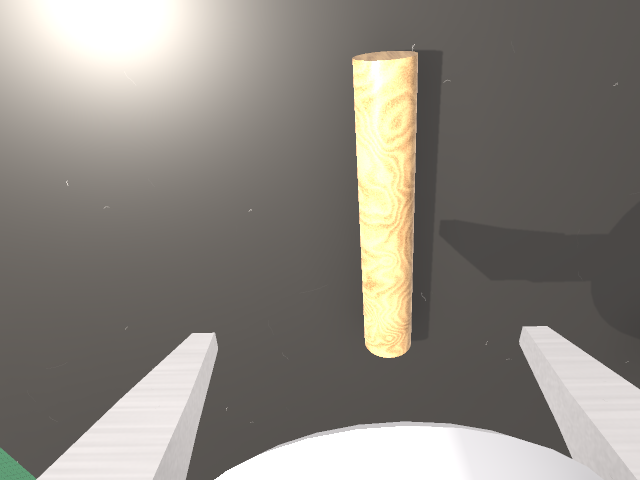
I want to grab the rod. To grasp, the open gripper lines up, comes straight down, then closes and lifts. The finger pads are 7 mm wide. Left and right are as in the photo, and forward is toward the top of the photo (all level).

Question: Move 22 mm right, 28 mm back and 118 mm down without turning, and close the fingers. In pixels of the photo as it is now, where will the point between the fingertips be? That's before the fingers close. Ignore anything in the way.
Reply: (386, 234)

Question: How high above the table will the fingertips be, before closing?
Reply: 29 mm

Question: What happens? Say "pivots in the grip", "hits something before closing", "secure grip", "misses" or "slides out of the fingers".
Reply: slides out of the fingers
